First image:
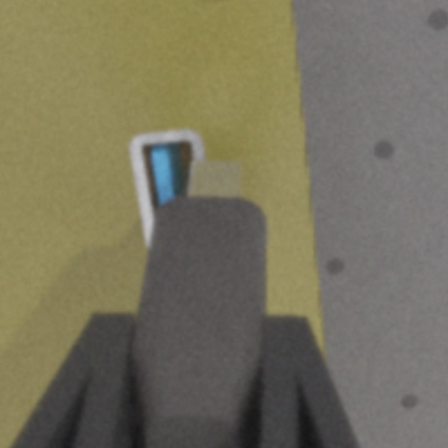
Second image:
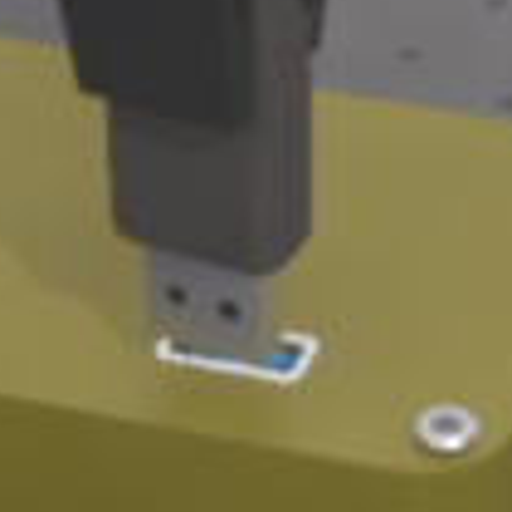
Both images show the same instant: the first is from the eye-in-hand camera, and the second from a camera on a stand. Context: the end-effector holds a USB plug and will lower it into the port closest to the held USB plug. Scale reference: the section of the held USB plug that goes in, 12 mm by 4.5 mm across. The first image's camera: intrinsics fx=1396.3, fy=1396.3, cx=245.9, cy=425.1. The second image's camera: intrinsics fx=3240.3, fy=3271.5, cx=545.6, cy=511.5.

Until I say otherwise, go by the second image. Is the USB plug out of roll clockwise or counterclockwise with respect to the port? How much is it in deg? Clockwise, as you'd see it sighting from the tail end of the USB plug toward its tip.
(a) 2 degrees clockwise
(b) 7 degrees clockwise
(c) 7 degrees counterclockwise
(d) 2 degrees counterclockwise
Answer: b
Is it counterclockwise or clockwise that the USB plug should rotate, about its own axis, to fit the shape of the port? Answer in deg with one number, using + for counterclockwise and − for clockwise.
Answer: 7
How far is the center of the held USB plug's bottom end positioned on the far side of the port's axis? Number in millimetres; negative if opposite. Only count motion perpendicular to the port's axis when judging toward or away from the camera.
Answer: -3.7
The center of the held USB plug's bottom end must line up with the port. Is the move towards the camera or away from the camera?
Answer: Away
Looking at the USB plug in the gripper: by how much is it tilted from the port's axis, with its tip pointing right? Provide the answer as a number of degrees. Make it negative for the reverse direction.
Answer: -2
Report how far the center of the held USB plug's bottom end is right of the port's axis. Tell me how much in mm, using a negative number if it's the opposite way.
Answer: -1.9
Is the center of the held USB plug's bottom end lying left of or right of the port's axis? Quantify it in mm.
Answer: Left, 1.9 mm
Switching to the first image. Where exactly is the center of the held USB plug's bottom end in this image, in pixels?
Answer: (216, 217)
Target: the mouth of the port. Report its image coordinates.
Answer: (175, 199)
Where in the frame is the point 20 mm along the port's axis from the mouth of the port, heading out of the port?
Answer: (164, 313)
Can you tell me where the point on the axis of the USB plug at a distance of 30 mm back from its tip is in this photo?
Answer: (200, 400)
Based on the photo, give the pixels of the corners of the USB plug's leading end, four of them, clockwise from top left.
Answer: (191, 159), (240, 159), (240, 273), (194, 272)
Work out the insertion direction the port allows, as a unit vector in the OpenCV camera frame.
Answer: [0.01, -0.61, 0.79]
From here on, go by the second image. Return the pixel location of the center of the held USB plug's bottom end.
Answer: (215, 340)
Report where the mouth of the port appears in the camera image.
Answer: (236, 348)
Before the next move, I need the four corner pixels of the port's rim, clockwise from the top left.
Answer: (184, 322), (308, 344), (290, 375), (165, 352)
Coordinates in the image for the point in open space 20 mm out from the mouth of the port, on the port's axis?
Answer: (223, 168)
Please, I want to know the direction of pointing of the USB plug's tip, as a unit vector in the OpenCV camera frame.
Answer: [-0.04, 0.77, 0.64]
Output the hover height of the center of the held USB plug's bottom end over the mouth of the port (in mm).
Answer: 3.8 mm
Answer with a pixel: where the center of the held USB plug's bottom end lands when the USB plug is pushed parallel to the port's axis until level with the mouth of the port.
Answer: (218, 373)
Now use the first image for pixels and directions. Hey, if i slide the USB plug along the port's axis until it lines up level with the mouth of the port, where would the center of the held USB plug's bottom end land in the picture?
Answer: (217, 198)
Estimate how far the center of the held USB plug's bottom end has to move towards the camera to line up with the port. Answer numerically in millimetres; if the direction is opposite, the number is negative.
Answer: -0.5
